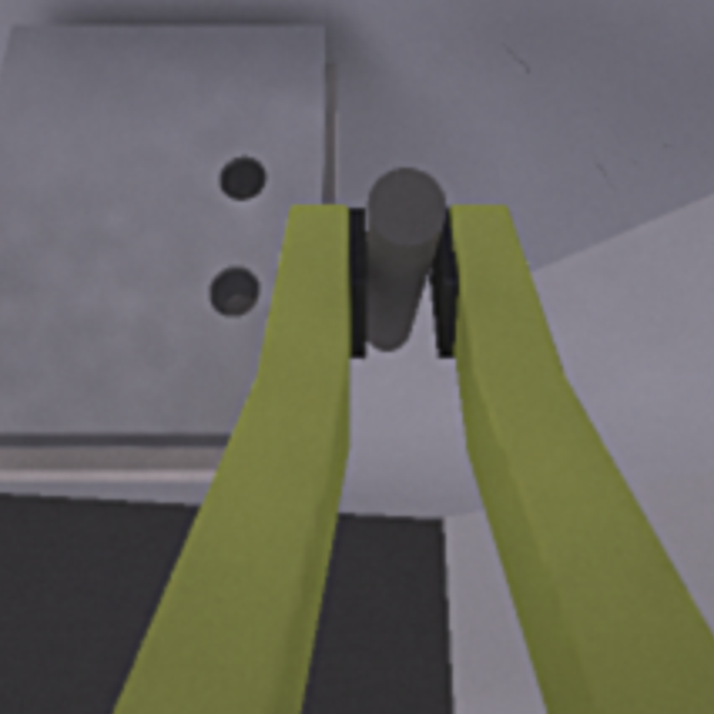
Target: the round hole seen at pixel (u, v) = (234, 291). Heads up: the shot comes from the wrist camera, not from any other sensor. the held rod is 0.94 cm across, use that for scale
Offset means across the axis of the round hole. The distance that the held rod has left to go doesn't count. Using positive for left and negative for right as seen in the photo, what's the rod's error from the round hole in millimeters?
-29.9 mm
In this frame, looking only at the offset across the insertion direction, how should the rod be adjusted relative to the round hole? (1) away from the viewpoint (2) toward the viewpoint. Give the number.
1
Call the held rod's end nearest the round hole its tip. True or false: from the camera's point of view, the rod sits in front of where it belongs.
True
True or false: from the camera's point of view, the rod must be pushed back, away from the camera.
True
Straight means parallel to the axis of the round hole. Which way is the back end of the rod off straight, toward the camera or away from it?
Toward the camera, by 5°.
